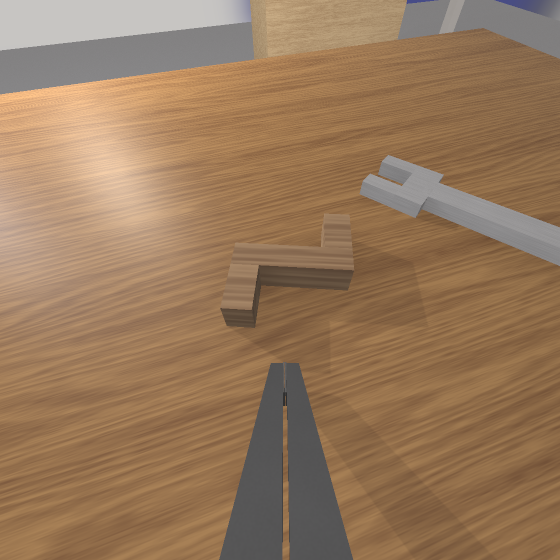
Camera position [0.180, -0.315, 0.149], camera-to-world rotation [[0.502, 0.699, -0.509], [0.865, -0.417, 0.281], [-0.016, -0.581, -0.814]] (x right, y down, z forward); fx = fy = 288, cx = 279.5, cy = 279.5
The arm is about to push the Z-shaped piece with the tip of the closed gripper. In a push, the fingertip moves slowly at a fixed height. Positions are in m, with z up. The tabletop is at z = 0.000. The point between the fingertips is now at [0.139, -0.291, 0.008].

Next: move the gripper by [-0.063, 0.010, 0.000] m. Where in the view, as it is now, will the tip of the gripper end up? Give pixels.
[245, 271]

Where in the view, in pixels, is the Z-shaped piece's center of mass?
[292, 266]

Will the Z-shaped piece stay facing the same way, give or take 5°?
No.
